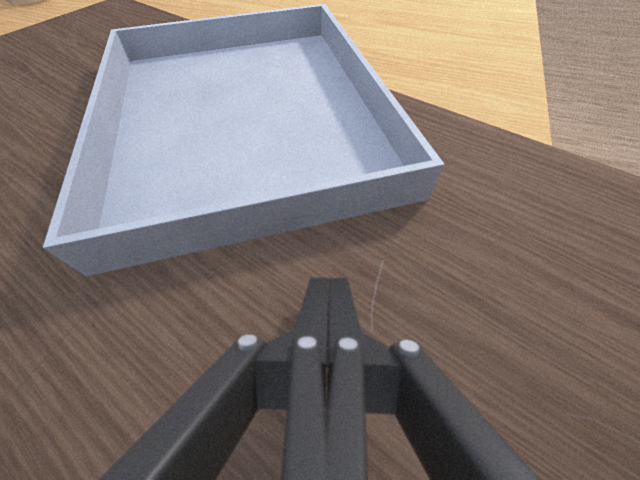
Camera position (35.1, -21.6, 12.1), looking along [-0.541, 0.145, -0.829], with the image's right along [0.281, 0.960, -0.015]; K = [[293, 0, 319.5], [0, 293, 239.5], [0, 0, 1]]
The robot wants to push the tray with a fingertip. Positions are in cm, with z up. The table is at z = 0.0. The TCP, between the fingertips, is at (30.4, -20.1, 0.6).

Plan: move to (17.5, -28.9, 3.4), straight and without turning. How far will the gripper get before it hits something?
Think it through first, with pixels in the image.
Path of the gripper's tip: (328, 293) to (101, 103)
Height above the table: 0.6 cm to 3.4 cm
After 4.3 cm, a finger hits the tray at (237, 215).
Answer: About 4.3 cm
